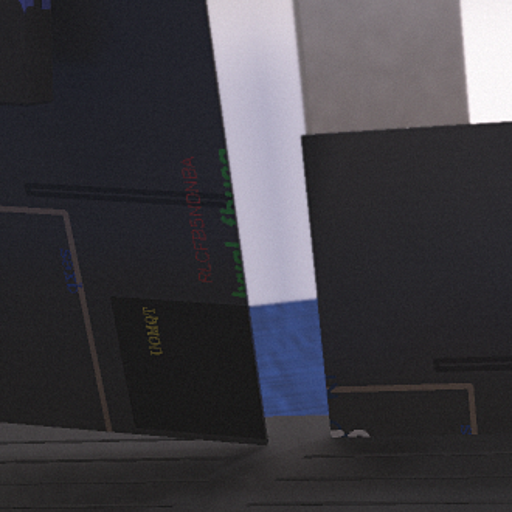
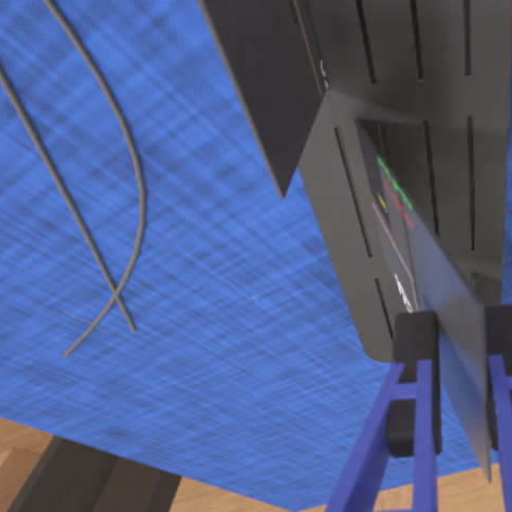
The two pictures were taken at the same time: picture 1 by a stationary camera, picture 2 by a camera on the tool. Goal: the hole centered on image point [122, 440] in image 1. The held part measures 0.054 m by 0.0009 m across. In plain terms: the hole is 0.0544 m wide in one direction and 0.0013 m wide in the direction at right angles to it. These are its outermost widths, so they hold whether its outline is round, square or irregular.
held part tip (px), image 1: (119, 432)
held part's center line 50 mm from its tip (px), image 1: (67, 169)
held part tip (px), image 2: (372, 198)
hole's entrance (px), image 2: (356, 201)
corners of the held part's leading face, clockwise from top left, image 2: (354, 123), (357, 122), (387, 258), (385, 259)
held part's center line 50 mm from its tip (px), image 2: (421, 290)
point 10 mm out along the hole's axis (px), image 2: (352, 220)
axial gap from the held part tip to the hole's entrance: 3.2 mm
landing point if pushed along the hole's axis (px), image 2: (373, 192)
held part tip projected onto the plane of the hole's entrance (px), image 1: (121, 449)

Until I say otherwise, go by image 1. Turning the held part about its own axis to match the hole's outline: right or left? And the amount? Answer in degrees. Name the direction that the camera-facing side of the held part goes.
0.0 deg

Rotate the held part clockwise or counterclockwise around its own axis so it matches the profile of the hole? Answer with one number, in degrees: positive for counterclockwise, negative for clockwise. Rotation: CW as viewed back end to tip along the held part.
0.0

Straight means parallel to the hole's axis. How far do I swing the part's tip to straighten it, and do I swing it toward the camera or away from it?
20.4°, toward the camera

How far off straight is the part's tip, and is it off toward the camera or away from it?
20.4°, away from the camera

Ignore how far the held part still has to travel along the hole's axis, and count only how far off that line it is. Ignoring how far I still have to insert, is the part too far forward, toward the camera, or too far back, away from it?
It's too far forward.

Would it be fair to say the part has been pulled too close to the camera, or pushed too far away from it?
pulled

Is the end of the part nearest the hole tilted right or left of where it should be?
right

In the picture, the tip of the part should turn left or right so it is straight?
left

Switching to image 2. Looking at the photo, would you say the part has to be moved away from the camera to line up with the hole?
Yes

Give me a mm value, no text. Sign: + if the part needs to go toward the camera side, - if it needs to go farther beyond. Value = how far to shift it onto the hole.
-4.9
